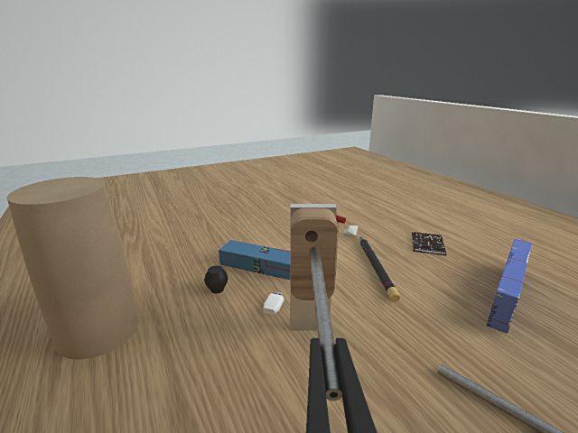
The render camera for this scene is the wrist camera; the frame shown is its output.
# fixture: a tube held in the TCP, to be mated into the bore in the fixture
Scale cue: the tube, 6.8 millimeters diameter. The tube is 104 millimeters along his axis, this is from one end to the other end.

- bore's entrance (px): [311, 236]
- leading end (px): [314, 251]
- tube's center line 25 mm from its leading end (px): [317, 272]
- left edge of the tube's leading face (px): [309, 251]
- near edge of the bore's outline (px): [310, 230]
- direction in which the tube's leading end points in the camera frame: [0.00, -0.40, 0.91]
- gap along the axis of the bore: 6 mm
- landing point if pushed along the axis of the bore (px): [313, 246]
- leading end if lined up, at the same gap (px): [312, 240]
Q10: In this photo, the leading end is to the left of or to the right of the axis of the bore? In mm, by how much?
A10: 0 mm
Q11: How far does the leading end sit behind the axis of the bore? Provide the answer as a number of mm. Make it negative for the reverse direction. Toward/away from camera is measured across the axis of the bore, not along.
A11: 8
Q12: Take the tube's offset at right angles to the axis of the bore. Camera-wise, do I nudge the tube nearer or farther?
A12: nearer
